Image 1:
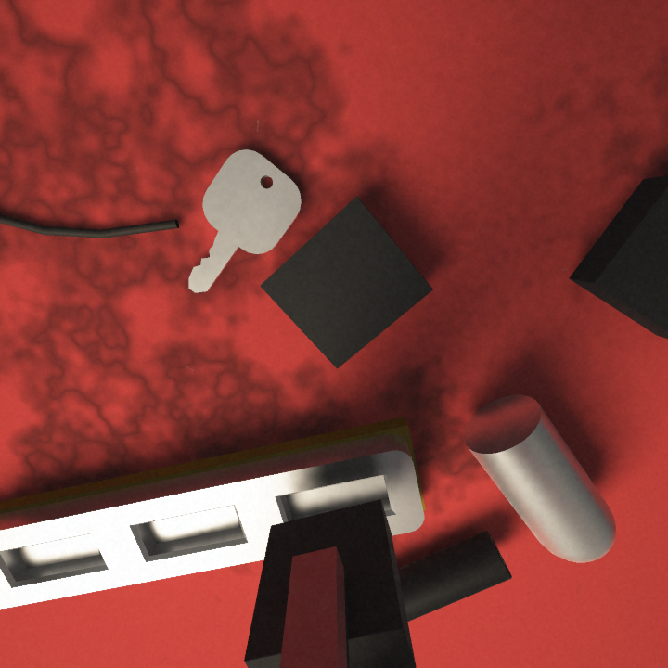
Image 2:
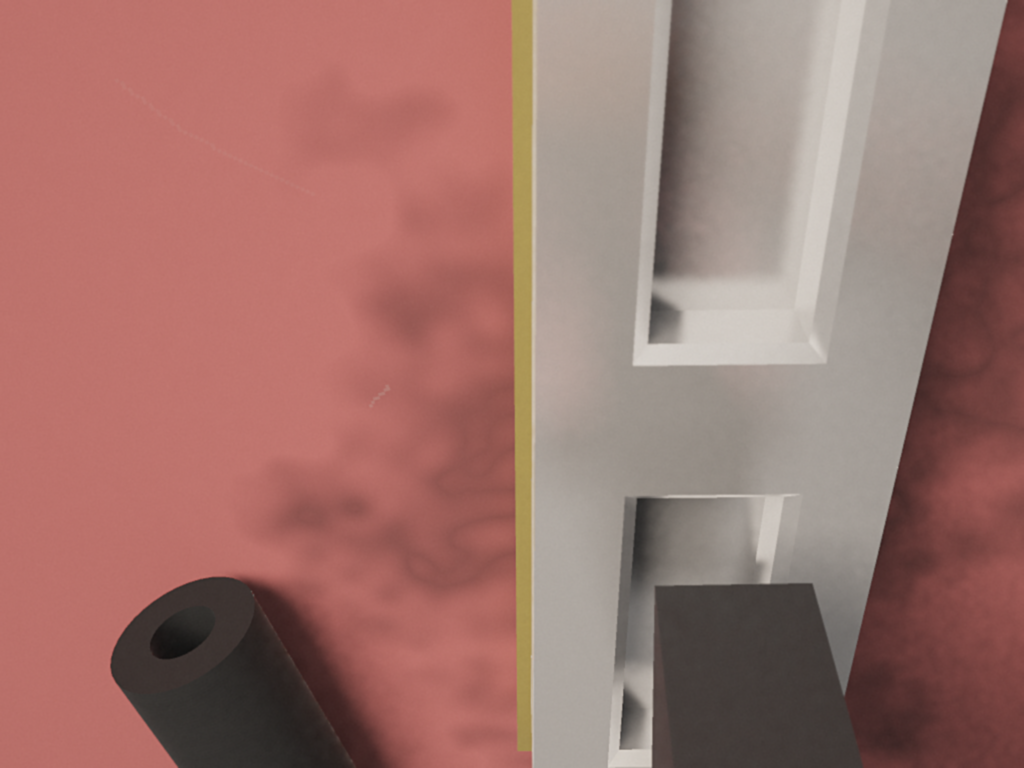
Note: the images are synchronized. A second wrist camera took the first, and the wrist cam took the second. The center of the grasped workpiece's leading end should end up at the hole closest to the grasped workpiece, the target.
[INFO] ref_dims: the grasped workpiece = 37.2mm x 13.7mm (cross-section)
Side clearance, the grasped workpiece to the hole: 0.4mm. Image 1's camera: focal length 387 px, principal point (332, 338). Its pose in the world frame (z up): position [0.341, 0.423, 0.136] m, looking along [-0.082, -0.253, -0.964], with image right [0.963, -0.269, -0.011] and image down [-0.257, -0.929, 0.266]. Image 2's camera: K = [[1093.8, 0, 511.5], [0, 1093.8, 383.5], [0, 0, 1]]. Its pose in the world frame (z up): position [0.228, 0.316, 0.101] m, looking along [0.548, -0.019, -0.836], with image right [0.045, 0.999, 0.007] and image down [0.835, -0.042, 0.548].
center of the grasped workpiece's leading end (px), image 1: (331, 528)
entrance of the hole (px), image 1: (335, 505)
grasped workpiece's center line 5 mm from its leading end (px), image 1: (331, 540)
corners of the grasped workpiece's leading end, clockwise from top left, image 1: (270, 525), (380, 498), (391, 531), (284, 556)
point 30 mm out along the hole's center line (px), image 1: (335, 577)
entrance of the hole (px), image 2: (696, 643)
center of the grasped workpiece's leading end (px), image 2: (722, 723)
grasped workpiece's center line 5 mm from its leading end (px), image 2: (729, 766)
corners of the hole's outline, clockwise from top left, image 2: (638, 507), (787, 505), (744, 758), (620, 759)
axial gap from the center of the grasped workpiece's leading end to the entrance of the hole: 12 mm
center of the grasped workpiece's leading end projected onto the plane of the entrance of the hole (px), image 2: (704, 634)
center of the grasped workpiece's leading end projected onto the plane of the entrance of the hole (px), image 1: (331, 504)

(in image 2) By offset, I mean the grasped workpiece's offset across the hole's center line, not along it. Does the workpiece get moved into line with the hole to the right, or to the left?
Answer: left

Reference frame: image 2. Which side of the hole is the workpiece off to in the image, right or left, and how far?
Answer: Right, 1 mm

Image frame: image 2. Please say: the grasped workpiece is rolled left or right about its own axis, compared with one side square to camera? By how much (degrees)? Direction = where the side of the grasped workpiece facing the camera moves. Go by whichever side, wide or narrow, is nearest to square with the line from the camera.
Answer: right, 8.5 degrees

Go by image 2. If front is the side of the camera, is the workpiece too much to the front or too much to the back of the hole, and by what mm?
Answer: Too much to the front, 1 mm.

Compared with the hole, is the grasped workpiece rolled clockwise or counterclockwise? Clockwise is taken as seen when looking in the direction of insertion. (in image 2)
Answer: counterclockwise

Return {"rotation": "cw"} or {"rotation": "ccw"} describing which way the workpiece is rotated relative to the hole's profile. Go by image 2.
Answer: {"rotation": "ccw"}

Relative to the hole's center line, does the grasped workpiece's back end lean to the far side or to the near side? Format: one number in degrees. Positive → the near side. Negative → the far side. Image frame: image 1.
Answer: -2.3

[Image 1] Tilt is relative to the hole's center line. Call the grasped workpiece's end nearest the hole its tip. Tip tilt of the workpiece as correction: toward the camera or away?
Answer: As correction, the tip should be tilted 2.3° away from the camera.
